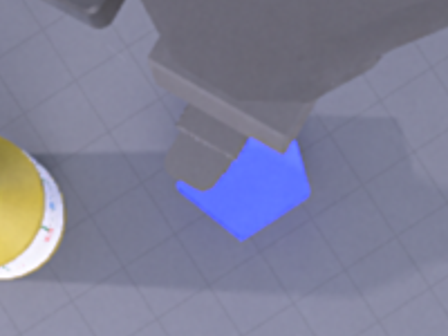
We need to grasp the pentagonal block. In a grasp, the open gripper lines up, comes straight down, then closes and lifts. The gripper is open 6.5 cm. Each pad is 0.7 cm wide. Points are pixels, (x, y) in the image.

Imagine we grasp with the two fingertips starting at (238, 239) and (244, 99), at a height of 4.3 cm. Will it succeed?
No.
